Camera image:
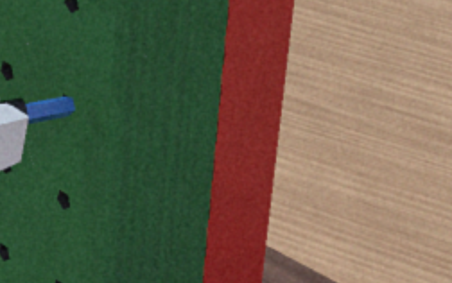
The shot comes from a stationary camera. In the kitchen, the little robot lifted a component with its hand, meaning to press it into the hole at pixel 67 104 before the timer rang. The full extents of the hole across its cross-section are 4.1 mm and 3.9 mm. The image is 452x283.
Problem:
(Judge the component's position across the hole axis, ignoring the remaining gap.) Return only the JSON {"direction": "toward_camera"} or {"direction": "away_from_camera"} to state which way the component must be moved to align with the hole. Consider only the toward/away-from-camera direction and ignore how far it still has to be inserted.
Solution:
{"direction": "away_from_camera"}

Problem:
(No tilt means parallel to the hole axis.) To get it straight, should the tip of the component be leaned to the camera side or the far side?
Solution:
Lean it 5° to the camera side.

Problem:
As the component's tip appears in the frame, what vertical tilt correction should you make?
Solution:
Tip tilted up

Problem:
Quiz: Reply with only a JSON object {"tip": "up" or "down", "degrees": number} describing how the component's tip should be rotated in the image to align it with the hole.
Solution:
{"tip": "up", "degrees": 7}
